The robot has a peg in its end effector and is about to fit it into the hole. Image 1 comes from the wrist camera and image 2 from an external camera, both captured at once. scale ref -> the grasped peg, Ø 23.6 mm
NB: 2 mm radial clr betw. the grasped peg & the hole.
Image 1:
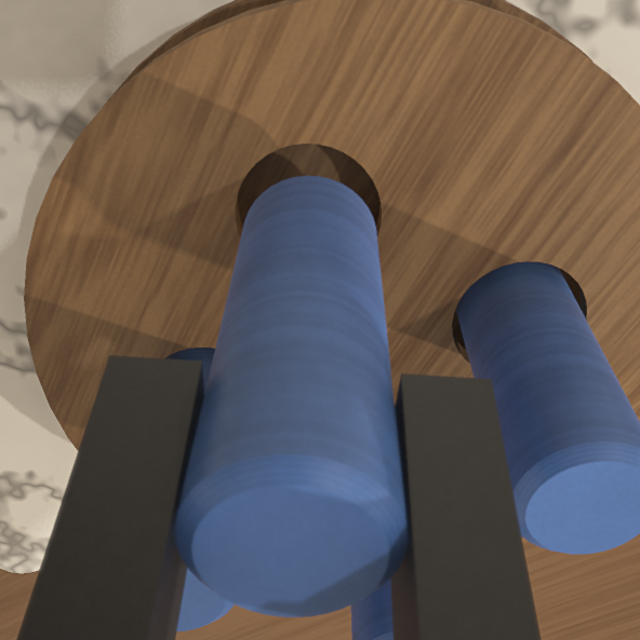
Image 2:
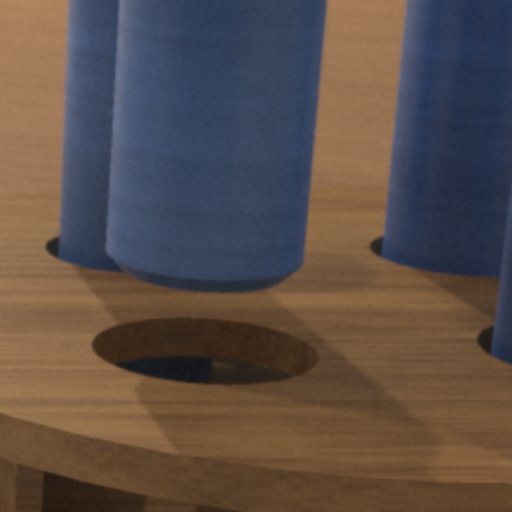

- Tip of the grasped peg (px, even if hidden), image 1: x=310, y=236
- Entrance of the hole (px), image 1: x=308, y=216
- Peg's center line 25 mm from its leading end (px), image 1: x=305, y=307
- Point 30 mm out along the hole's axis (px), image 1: x=304, y=294
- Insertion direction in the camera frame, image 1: [0.00, -0.60, 0.80]
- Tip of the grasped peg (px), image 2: x=203, y=270
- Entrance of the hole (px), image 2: x=204, y=349
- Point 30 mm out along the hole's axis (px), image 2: x=221, y=102
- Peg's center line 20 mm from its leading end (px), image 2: x=215, y=104
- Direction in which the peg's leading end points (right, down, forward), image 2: [-0.05, 0.94, 0.33]
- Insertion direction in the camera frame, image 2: [-0.04, 0.94, 0.33]
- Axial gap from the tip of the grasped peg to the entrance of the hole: 9.8 mm
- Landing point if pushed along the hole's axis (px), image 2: x=198, y=349
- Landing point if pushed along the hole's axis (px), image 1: x=311, y=213

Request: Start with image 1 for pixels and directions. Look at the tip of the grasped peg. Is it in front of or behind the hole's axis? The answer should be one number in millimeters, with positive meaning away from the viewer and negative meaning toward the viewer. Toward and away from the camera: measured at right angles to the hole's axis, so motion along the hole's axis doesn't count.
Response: -0.6

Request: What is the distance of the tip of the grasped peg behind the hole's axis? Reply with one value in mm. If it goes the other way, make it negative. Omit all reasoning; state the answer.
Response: -0.6
